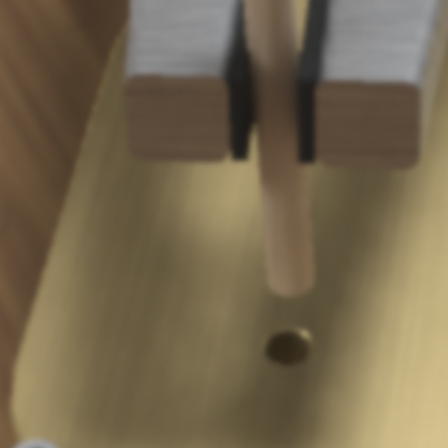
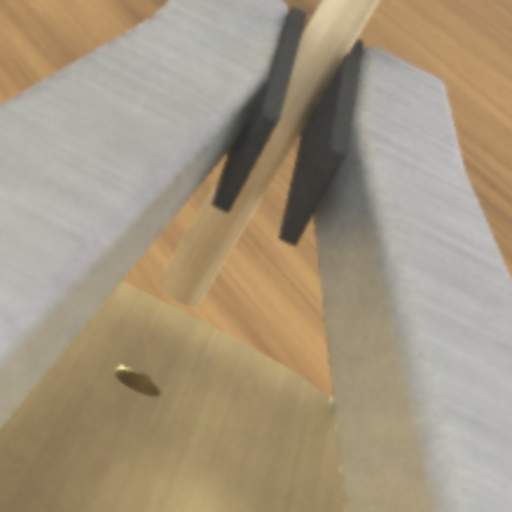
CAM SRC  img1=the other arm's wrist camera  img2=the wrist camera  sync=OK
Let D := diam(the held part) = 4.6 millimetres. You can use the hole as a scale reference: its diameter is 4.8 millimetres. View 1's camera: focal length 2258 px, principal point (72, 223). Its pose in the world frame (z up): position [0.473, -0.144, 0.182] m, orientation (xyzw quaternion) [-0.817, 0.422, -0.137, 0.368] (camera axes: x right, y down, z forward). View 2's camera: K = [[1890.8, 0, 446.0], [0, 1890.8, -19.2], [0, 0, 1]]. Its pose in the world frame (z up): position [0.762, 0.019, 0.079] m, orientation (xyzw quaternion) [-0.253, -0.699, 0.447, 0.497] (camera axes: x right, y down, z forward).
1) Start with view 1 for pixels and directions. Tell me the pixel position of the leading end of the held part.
(291, 280)
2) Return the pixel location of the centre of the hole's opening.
(288, 346)
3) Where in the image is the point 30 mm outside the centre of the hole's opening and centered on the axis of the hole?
(281, 124)
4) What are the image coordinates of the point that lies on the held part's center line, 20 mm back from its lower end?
(279, 120)
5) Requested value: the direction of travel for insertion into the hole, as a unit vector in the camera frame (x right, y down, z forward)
[0.09, 0.72, 0.69]
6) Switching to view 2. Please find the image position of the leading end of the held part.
(179, 292)
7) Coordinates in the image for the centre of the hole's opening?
(138, 381)
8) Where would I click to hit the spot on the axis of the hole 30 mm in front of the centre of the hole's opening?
(281, 110)
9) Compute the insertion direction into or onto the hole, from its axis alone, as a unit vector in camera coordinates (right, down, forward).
[-0.47, 0.88, 0.11]
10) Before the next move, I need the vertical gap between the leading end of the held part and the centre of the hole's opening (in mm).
9.7
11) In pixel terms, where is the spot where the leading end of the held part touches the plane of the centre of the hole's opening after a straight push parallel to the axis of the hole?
(133, 378)
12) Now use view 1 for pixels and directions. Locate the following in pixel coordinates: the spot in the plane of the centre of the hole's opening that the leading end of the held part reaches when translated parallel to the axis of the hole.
(293, 347)
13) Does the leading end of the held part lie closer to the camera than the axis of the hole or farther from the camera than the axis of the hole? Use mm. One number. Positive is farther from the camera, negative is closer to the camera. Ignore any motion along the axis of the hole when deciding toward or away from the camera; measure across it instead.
-0.2
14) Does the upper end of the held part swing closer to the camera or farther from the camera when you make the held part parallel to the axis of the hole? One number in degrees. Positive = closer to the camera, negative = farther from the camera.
4
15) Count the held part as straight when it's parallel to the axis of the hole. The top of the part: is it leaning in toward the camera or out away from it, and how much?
Out away from the camera, 4 degrees
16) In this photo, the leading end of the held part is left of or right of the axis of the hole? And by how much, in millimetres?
0.5 mm right
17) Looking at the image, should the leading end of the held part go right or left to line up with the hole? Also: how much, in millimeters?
0.5 mm left
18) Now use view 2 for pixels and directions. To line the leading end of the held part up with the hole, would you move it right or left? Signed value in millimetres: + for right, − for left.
0.5
